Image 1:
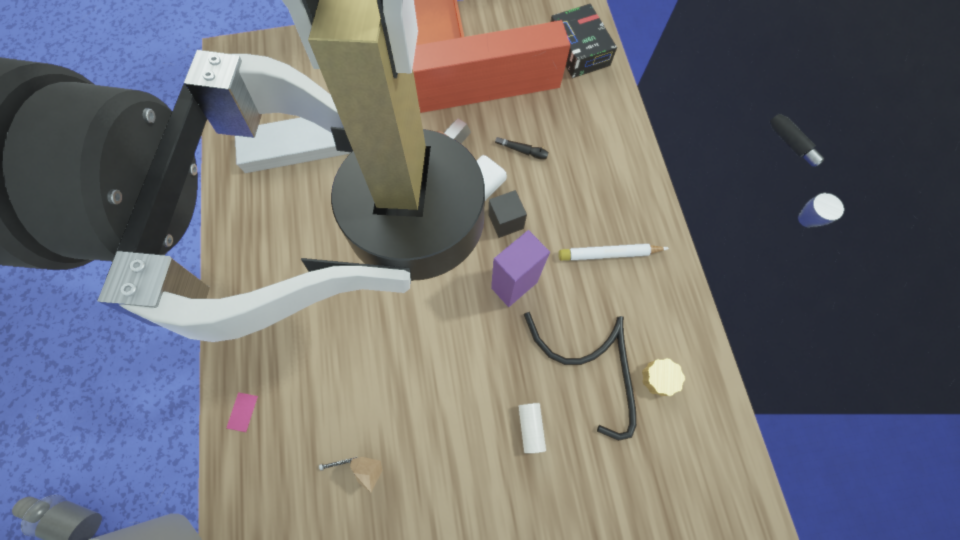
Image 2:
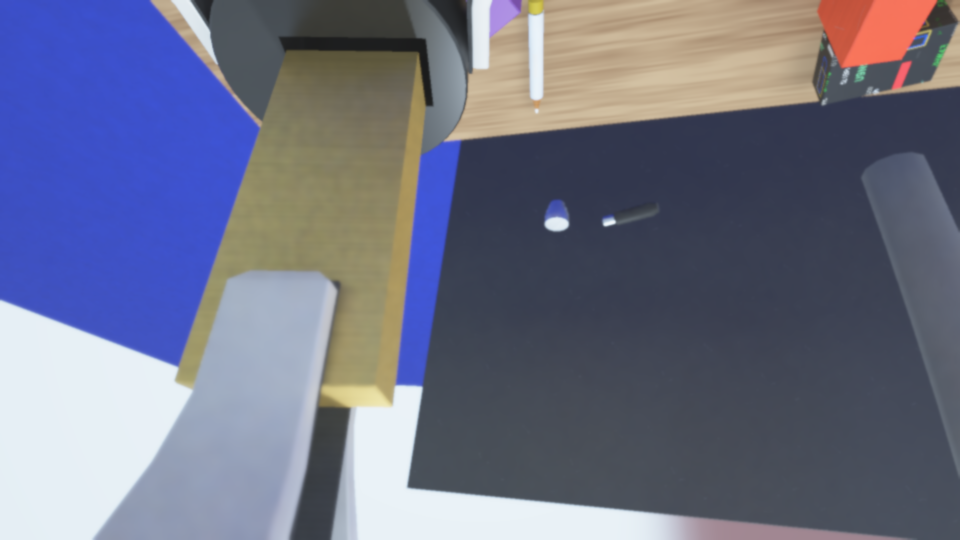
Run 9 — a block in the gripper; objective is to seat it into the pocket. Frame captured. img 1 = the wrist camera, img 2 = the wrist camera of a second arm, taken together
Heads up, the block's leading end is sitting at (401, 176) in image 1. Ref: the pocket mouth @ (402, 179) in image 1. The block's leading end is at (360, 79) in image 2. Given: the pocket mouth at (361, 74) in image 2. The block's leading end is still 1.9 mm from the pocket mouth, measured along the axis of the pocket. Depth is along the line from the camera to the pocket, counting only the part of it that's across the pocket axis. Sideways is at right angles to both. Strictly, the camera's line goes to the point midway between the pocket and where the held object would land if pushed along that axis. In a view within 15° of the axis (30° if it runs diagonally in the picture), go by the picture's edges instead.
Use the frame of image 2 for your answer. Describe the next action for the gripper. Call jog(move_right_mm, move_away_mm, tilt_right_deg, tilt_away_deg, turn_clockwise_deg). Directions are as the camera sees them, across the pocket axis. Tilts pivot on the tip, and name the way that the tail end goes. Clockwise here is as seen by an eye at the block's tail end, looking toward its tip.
jog(0.0, 0.0, 0, 0, 0)
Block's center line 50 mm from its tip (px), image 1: (373, 69)
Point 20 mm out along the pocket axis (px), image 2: (348, 139)
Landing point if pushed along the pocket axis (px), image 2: (361, 74)
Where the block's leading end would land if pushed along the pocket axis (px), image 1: (402, 179)
